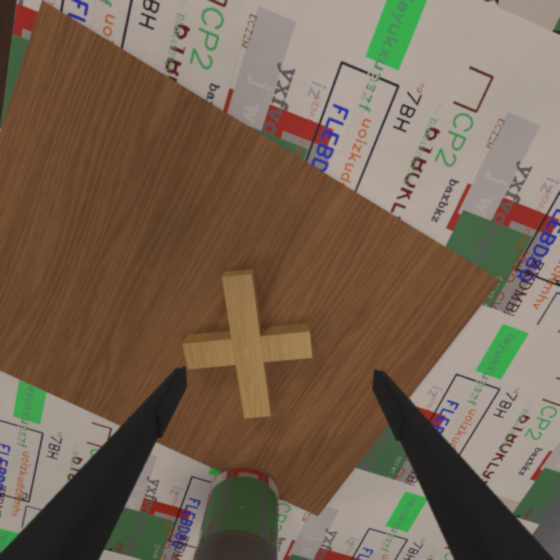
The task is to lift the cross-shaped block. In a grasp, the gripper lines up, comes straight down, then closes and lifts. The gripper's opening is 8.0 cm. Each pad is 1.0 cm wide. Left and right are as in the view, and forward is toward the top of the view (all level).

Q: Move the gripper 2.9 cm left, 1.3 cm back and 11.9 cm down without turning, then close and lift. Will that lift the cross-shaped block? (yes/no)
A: yes

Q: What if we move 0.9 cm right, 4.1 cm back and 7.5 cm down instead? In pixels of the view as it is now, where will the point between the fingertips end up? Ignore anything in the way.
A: (293, 371)

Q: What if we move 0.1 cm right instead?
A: (281, 377)
